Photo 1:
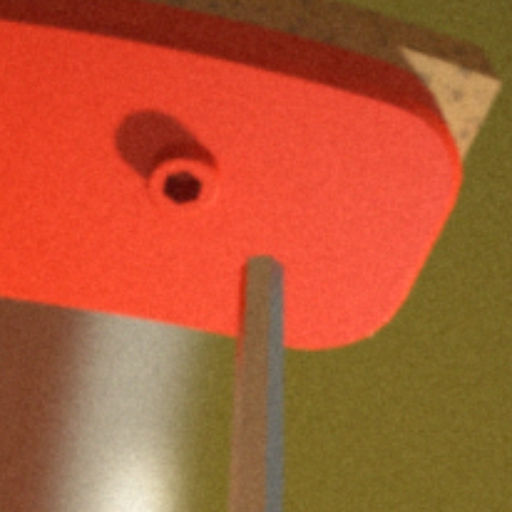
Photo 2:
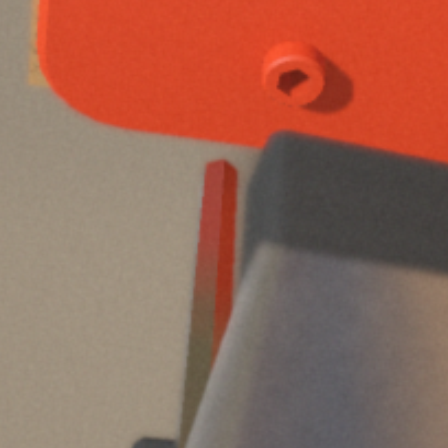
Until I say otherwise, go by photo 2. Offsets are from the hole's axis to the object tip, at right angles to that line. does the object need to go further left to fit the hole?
no
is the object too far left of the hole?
yes
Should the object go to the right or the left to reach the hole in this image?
The right
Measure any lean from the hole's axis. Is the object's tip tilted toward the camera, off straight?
No.
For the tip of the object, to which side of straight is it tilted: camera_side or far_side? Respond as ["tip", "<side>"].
["tip", "far_side"]
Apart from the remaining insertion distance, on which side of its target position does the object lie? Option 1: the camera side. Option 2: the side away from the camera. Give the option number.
2
